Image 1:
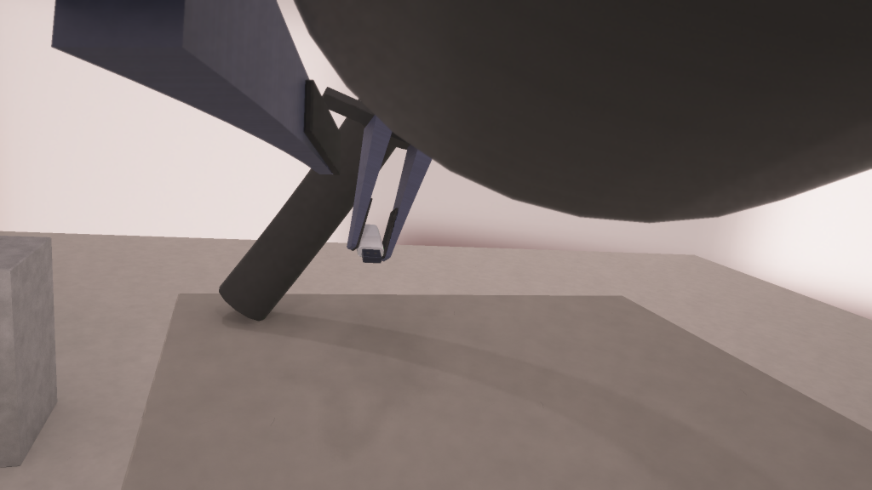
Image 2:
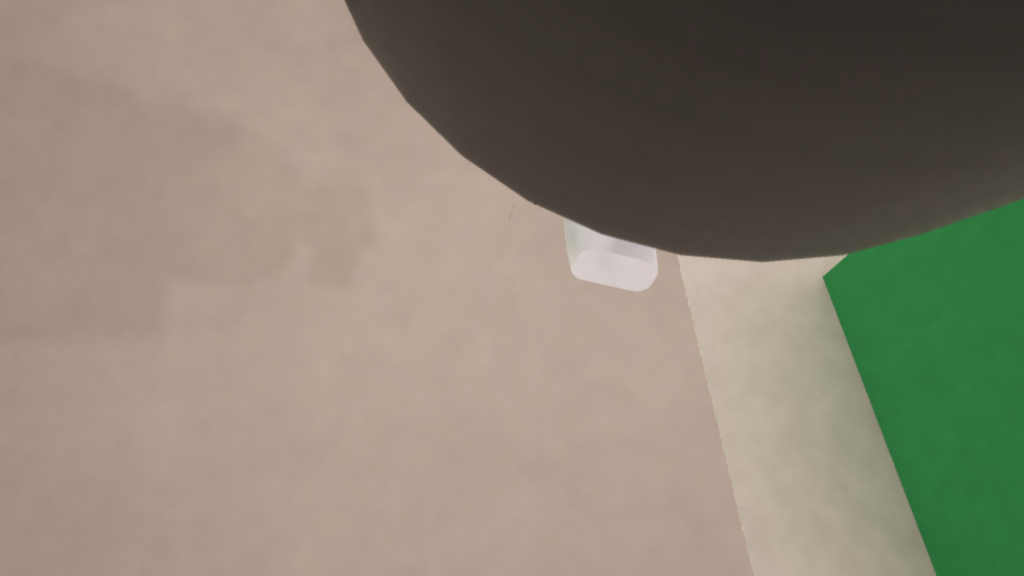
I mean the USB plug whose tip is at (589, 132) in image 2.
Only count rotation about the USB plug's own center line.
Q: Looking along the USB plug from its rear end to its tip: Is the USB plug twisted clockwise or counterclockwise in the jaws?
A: clockwise
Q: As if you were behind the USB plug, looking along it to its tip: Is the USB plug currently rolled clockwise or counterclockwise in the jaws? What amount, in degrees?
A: 17 degrees clockwise
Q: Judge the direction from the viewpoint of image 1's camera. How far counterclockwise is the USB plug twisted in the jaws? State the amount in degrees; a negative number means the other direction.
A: +17
